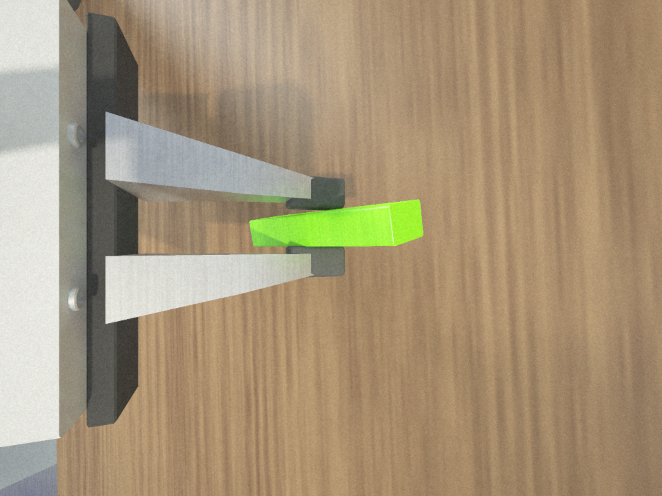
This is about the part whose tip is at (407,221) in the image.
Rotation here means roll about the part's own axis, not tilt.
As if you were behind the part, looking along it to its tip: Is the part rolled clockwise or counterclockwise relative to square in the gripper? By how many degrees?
11° clockwise
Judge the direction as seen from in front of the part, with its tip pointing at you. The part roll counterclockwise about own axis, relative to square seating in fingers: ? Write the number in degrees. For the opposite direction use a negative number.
11
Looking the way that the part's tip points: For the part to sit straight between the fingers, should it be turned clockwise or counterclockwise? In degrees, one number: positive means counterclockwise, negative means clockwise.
11
